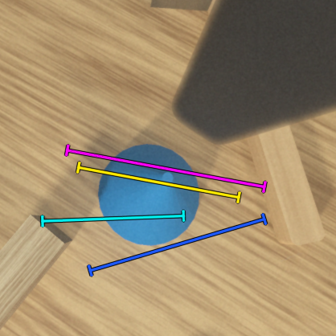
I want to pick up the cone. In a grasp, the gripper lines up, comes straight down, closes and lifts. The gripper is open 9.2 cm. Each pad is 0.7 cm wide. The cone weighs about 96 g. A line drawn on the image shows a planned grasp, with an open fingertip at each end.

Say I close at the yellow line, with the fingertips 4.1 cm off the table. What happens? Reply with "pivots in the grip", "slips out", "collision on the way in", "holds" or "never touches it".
holds
